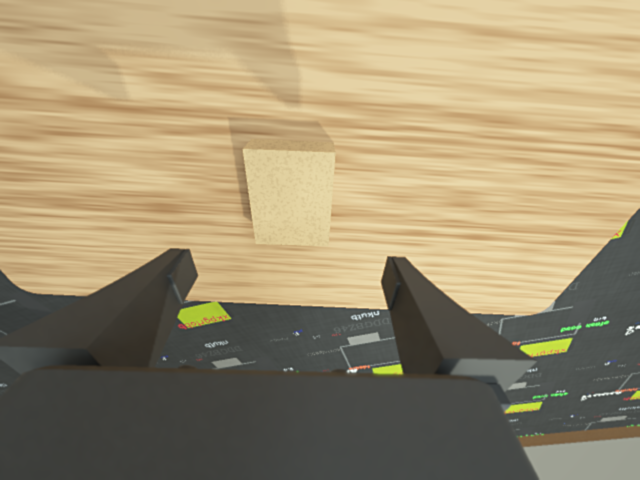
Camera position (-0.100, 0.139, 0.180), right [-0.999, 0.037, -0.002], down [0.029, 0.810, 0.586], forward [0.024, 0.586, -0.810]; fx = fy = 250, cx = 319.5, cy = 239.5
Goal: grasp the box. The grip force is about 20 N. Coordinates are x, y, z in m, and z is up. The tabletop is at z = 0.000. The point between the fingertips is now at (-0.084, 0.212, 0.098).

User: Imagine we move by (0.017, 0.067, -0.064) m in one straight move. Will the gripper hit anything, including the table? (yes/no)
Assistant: no

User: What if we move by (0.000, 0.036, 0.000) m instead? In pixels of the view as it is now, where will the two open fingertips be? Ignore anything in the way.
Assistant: (217, 314) and (375, 319)

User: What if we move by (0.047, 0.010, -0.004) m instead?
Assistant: (109, 275) and (282, 281)

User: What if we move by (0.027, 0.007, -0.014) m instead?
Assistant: (157, 255) and (322, 261)

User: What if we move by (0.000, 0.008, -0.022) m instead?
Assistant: (216, 247) and (372, 253)
